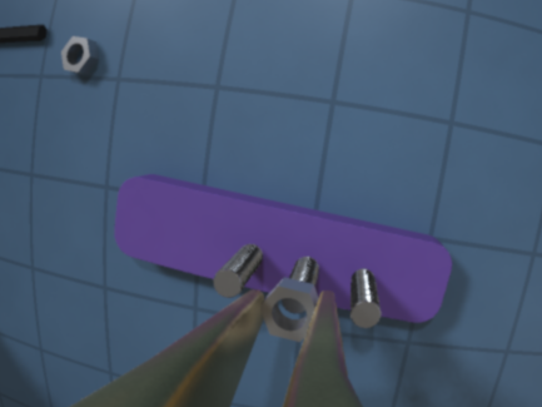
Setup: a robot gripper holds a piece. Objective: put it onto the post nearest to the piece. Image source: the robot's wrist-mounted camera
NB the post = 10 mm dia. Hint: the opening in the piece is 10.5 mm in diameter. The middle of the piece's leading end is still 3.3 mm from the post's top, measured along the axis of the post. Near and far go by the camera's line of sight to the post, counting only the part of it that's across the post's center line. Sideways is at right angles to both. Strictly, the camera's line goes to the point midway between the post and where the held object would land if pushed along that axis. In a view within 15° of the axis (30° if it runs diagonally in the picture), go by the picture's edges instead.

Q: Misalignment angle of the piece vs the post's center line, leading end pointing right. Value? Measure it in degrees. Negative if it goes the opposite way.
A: 3.1

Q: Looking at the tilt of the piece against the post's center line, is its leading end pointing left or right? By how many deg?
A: right, 3.1 degrees

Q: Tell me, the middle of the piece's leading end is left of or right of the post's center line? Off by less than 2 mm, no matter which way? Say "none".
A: none

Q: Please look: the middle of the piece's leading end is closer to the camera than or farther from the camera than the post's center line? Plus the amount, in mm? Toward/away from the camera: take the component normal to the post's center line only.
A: 0.0 mm
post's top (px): (295, 300)
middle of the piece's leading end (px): (294, 304)
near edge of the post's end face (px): (300, 287)
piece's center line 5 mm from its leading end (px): (291, 310)
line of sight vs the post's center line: 22.5 degrees
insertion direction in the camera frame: [-0.03, -0.18, 0.98]
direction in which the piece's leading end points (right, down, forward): [0.03, -0.18, 0.98]
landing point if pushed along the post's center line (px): (295, 300)
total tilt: 3.3 degrees
